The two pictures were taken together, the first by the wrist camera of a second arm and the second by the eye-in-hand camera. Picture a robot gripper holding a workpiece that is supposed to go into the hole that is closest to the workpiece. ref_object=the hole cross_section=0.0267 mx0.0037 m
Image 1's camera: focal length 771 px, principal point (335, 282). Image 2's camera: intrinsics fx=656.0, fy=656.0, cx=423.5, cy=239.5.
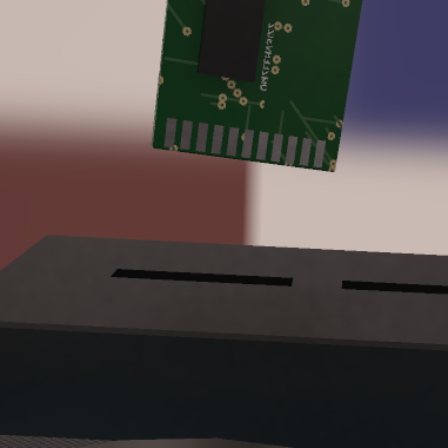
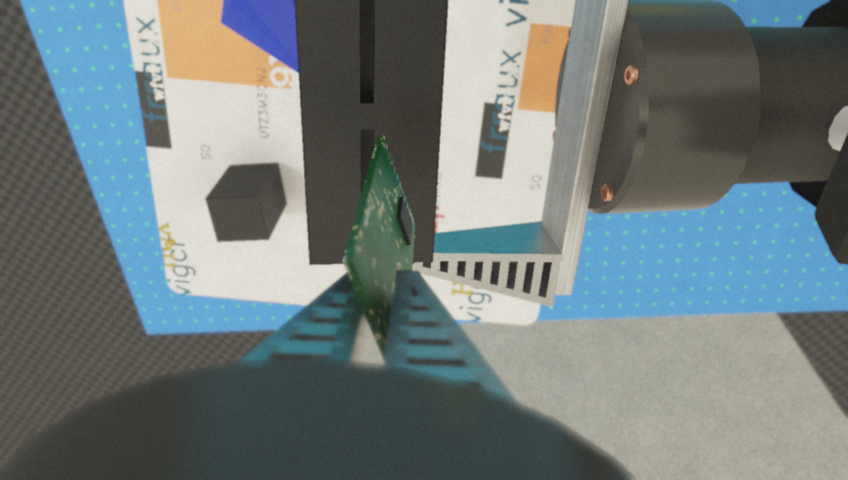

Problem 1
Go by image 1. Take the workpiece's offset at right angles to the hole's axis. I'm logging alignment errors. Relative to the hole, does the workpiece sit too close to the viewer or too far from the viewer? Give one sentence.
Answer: It sits too close to the viewer.

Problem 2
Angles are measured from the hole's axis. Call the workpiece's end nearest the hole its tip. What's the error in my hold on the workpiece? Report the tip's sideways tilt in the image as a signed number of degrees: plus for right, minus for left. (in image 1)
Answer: -7.4°

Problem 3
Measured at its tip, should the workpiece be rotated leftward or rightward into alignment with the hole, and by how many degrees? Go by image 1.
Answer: Rightward, 7.4°

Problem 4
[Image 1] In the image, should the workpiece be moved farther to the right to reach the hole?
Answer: No

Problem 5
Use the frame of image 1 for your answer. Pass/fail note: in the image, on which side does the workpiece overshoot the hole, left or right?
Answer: Right

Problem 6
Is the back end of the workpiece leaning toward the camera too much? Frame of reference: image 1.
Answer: No

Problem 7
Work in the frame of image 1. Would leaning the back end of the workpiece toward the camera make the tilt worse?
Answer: No
